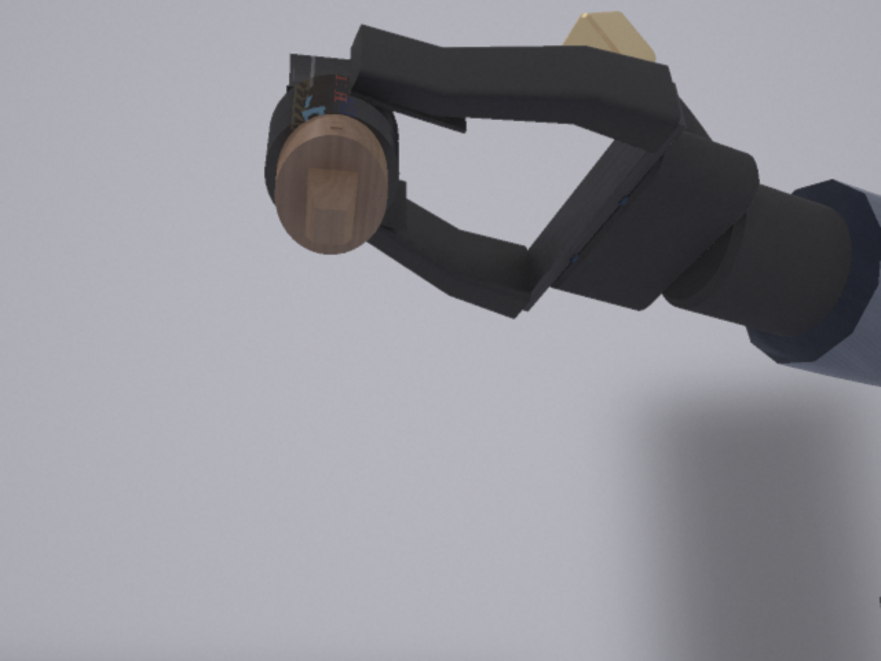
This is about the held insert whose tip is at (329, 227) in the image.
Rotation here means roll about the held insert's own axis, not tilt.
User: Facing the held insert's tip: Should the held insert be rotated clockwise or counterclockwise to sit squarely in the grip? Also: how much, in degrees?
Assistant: 15° clockwise
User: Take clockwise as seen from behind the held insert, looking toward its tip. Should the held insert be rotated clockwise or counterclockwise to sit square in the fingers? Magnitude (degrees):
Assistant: 15° counterclockwise
